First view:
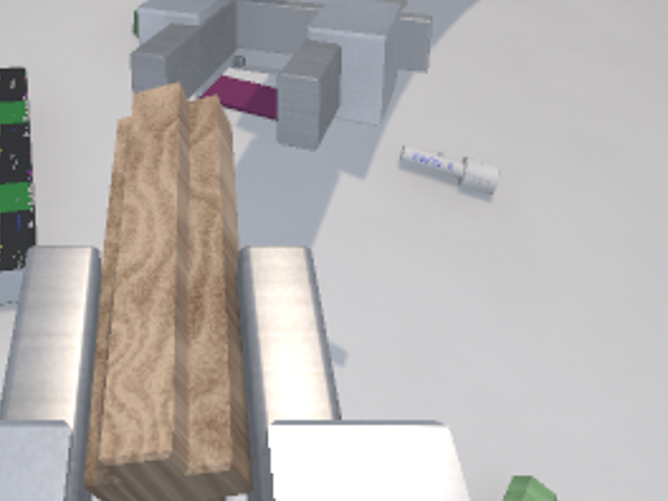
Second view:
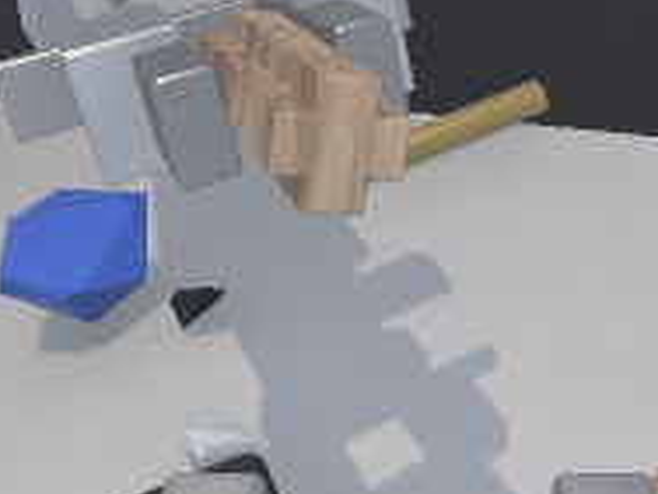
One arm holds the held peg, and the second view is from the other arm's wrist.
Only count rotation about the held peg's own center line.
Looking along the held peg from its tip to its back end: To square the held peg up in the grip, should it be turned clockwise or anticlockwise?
Anticlockwise

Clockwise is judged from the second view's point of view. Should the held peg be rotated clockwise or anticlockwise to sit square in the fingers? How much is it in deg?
21 degrees anticlockwise

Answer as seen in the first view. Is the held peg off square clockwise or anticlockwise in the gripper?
Anticlockwise

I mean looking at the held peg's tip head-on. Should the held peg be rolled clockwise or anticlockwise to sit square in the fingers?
Anticlockwise
